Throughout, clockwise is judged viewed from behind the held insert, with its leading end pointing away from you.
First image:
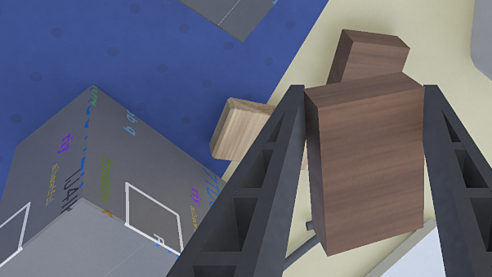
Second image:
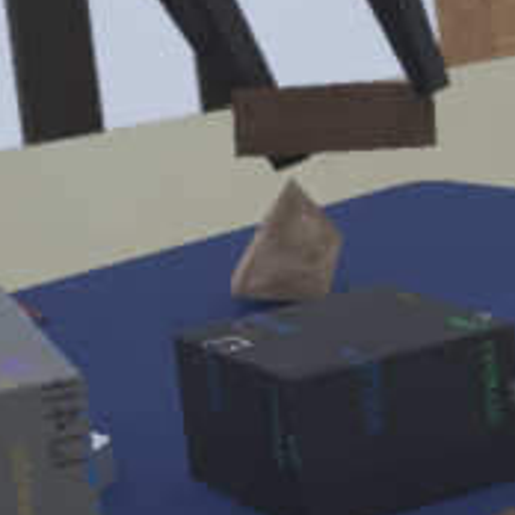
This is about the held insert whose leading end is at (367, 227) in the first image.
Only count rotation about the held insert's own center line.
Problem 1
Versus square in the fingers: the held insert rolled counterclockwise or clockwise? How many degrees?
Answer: counterclockwise, 23 degrees

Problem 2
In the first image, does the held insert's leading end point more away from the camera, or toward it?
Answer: away
